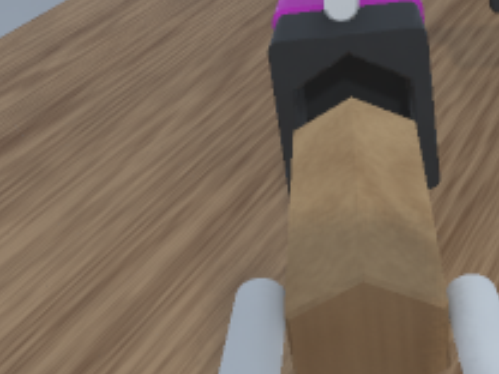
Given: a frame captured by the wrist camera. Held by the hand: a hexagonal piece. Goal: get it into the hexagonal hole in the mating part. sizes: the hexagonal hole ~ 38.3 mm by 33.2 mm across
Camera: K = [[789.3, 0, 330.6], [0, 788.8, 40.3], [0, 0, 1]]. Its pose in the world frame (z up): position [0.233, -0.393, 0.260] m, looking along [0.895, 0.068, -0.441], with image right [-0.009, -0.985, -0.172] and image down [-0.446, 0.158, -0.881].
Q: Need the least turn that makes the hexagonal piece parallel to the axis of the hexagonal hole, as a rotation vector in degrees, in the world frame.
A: [0, 12, 0]
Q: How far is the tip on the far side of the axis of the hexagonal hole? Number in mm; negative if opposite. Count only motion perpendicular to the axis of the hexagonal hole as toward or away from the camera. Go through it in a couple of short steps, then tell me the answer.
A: Tip at (356, 152), hexagonal hole at (355, 117)
Gap along the axis ≈ 28.5 mm
Pushed straight in, it lands at (355, 110)
Its miss has a component of 7.6 px towards the camera
Scale that way ≈ 3.22 px/mm
Offset = 7.6 / 3.22 = 2.4 mm
Final answer: -2.4
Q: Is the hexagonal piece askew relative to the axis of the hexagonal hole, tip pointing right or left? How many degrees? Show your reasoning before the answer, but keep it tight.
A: Tip at (356, 152)
50 mm back along its center line: (366, 305)
If it were straight, that would be at (360, 264)
The difference has a component of 5.8 px right
At about 5.12 px/mm, that's 5.8 / 5.12 = 1.1 mm
Its tail end leans asin(1.1 / 50) = 1° that way, so its tip points left
Final answer: left, 1°
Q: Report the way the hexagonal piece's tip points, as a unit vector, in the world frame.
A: [1.00, 0.00, 0.04]
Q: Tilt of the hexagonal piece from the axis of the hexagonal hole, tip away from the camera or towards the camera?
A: towards
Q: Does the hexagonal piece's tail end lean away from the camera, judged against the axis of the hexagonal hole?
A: yes
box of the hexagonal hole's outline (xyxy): [295, 58, 415, 174]
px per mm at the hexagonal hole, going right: 3.5
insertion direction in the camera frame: [0.02, -0.30, 0.96]
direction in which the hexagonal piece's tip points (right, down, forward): [-0.01, -0.48, 0.88]
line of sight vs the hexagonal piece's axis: 37°
